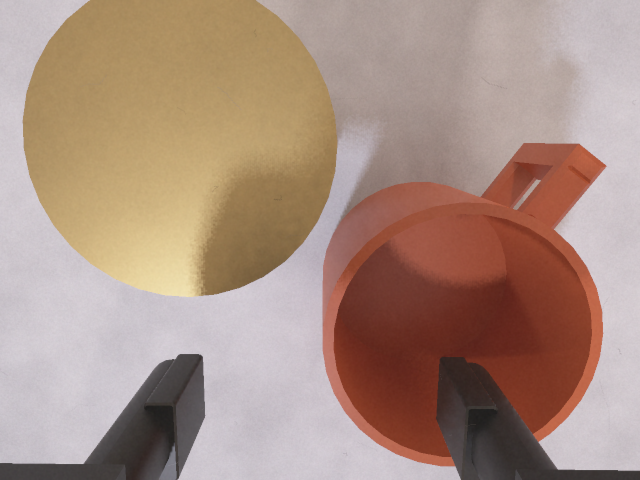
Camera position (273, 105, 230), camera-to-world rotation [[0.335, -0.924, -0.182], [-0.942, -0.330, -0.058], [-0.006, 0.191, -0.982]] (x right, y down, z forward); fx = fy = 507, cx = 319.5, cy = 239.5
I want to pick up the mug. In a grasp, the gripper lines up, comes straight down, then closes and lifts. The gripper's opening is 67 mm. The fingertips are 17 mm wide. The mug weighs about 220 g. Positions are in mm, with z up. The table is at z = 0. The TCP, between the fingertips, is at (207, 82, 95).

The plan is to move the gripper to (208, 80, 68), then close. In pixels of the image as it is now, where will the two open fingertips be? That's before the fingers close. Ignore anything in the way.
(228, 347) and (425, 349)

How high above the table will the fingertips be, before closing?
68 mm

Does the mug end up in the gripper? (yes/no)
yes
